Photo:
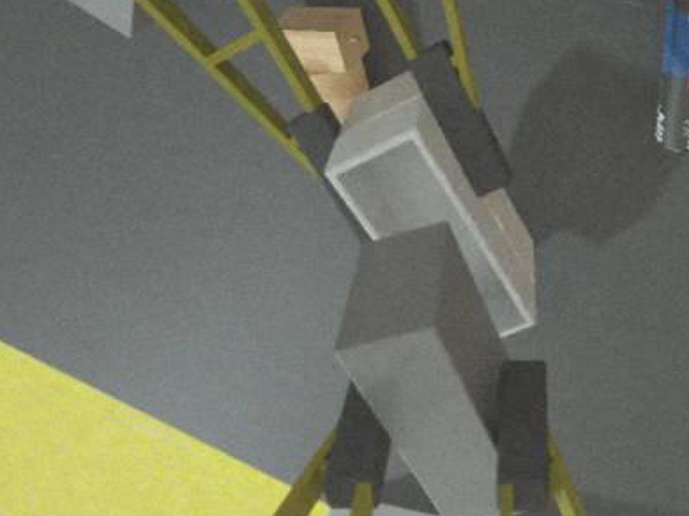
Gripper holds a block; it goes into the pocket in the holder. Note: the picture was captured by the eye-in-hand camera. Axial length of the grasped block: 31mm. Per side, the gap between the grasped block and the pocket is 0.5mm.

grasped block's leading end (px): (453, 328)
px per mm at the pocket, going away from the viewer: 3.8
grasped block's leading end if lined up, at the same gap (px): (432, 302)

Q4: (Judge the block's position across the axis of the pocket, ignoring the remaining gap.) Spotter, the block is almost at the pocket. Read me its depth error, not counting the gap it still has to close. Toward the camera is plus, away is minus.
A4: -6.0 mm
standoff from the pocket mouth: 17.4 mm

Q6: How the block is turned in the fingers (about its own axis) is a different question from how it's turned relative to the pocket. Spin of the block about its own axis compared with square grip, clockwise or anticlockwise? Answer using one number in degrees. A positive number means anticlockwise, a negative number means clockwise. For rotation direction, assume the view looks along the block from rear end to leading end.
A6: 18
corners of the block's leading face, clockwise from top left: (362, 242), (447, 218), (528, 399), (457, 415)
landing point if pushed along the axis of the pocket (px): (457, 279)

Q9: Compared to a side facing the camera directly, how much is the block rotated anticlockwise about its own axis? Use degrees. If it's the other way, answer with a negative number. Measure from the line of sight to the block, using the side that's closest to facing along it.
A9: 25

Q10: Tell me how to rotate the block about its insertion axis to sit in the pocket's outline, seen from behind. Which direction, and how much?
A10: Counterclockwise, 9 degrees

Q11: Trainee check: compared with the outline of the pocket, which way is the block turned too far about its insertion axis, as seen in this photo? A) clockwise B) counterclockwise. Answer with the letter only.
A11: A

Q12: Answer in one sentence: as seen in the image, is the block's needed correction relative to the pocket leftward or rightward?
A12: Its needed correction is leftward.
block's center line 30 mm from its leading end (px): (442, 438)

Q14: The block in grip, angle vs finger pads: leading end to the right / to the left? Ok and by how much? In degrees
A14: left, 1°
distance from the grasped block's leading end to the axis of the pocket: 7.7 mm
